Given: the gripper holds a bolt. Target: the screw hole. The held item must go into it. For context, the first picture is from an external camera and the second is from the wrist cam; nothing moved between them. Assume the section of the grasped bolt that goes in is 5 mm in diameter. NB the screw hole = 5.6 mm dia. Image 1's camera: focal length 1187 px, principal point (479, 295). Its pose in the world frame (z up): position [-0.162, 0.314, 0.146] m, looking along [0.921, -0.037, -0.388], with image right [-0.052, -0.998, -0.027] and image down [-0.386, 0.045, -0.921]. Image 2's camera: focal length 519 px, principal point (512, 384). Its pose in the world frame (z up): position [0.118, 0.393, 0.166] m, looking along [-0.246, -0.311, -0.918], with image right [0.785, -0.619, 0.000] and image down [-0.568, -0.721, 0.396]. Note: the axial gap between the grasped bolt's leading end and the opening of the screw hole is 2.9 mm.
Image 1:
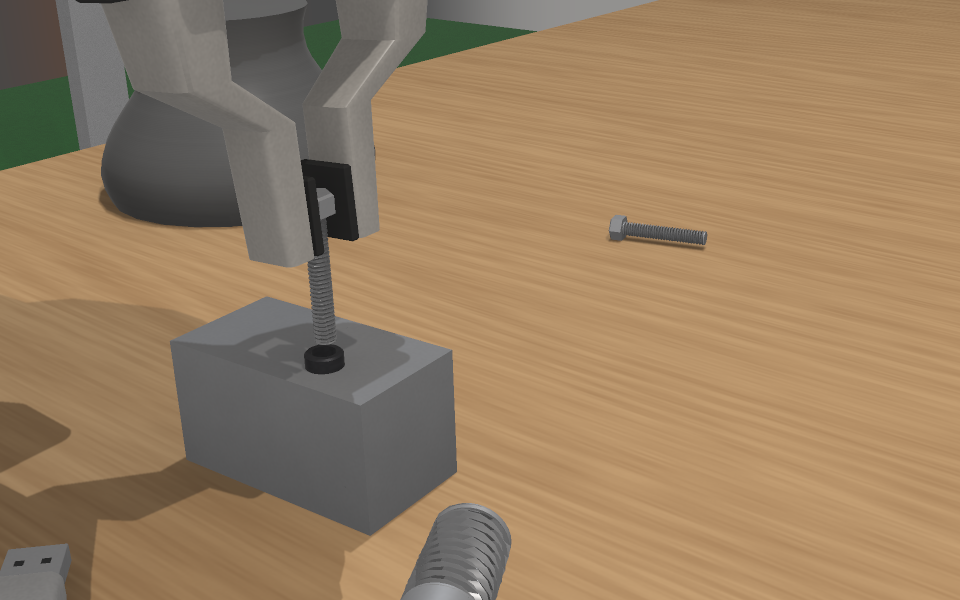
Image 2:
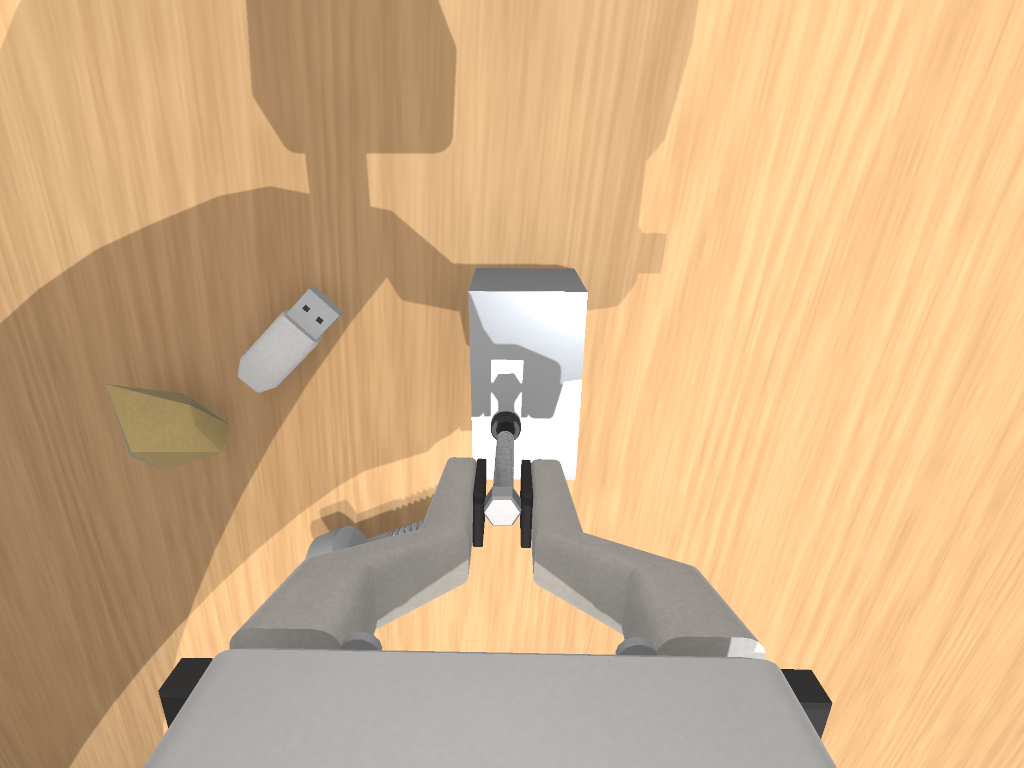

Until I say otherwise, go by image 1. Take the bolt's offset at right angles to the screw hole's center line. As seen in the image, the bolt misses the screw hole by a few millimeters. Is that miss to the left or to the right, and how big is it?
To the right, 0.7 mm
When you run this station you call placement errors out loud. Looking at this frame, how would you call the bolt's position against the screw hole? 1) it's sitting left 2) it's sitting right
2
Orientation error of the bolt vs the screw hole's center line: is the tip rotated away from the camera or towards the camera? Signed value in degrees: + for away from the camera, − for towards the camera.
0
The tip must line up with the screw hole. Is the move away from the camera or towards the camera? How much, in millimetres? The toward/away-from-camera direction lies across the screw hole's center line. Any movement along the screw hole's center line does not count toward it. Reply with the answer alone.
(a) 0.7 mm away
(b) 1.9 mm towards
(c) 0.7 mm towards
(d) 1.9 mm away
a
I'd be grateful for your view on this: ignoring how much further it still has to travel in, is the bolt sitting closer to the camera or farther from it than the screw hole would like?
closer
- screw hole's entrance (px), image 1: (323, 351)
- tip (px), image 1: (325, 340)
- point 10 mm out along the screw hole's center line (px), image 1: (320, 309)
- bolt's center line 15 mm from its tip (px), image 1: (319, 276)
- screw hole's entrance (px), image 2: (505, 430)
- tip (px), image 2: (505, 438)
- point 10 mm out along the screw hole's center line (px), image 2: (505, 448)
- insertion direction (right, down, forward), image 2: [0.00, -0.40, 0.92]
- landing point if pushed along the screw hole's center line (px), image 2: (505, 433)
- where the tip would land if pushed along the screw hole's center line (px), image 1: (326, 352)
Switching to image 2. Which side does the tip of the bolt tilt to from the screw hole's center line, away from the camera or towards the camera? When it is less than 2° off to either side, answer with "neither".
neither
